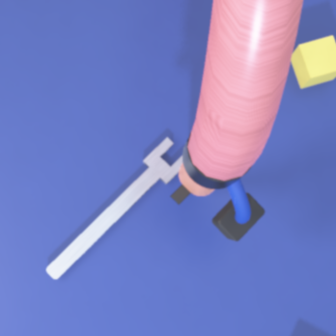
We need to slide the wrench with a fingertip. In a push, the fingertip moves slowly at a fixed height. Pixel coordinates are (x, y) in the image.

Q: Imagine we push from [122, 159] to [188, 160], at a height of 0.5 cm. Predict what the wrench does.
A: It slides, and turns clockwise by about 15° (seen from above).
